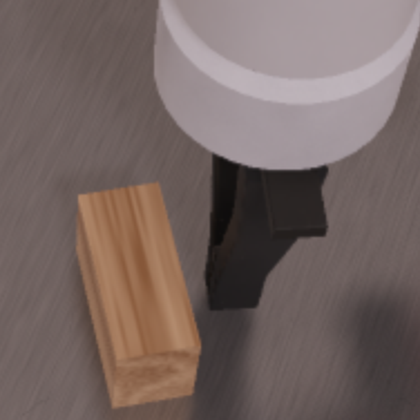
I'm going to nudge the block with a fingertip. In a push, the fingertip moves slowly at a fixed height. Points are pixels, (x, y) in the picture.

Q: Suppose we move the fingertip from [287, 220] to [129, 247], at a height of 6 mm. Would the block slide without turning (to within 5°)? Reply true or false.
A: false
